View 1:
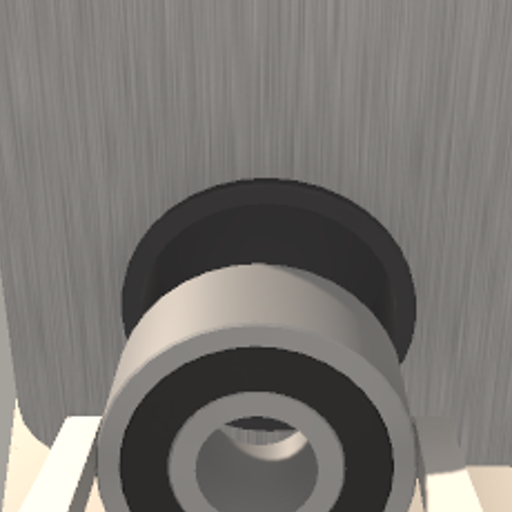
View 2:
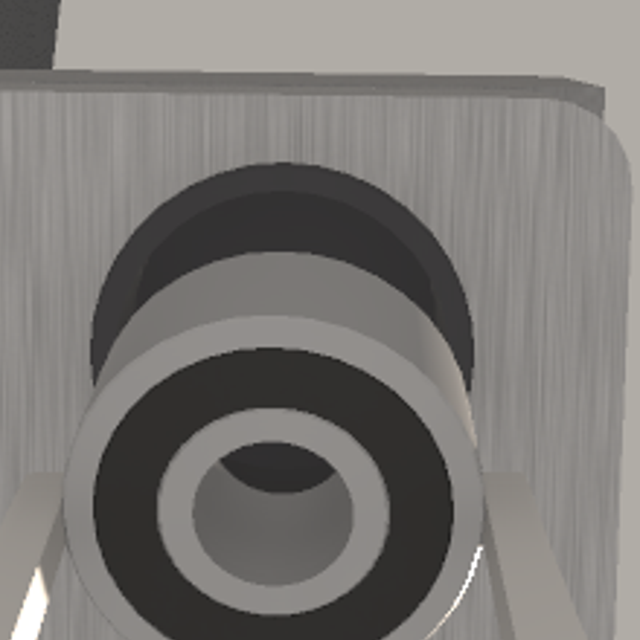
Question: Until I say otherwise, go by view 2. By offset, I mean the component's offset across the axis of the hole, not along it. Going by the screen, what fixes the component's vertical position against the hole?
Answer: Bring it higher
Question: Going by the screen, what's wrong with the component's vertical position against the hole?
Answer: It's low
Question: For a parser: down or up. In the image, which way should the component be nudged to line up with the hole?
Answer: up
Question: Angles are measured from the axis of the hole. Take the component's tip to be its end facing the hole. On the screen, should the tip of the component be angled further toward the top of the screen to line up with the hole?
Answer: No
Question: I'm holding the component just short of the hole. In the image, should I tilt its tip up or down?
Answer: Down
